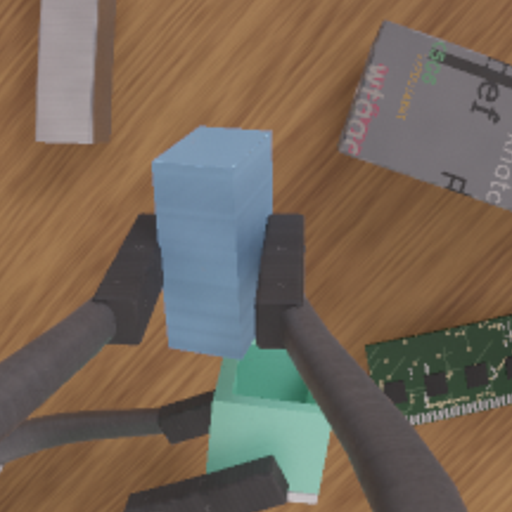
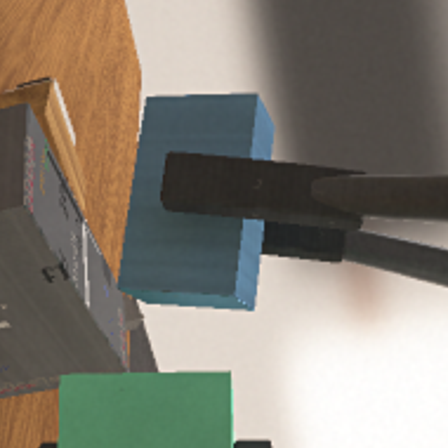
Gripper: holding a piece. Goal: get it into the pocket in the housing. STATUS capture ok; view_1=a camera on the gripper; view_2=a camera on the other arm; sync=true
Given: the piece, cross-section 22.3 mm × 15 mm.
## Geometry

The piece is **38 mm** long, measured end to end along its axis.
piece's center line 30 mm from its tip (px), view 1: (216, 188)

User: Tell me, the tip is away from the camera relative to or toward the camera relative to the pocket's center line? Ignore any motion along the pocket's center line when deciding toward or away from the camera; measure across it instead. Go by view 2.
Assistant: toward
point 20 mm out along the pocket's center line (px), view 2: (153, 289)
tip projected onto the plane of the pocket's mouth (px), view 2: (187, 371)

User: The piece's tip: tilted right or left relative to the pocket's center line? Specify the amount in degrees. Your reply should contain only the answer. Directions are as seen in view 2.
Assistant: left, 6.8°

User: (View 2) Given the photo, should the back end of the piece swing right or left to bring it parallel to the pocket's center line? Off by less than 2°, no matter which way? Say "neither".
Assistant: left
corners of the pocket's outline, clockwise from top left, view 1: (241, 342), (314, 351), (315, 404), (231, 394)
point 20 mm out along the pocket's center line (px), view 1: (287, 289)
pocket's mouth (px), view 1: (276, 371)

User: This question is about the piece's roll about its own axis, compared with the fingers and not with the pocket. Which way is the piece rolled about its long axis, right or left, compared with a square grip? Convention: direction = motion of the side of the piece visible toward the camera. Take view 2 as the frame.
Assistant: left
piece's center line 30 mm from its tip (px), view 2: (206, 149)
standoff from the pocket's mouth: 14 mm
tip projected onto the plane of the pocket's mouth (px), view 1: (218, 381)

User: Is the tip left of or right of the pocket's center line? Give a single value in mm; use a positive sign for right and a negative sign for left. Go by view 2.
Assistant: 7
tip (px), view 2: (187, 300)
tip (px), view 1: (224, 324)
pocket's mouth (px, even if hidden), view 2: (152, 385)
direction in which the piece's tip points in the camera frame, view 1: [0.01, 0.95, 0.30]

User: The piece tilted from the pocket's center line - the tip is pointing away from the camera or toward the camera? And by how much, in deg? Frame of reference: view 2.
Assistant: away, 8.7°

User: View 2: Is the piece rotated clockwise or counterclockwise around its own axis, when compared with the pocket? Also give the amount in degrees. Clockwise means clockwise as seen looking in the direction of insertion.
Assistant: clockwise, 13.6°
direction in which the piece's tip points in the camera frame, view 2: [-0.11, 0.99, -0.06]

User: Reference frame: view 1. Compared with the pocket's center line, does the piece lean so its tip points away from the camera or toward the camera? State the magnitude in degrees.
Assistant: away, 7.6°

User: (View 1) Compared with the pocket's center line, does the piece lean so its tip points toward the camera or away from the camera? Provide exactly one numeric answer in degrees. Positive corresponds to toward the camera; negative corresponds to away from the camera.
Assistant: -7.6
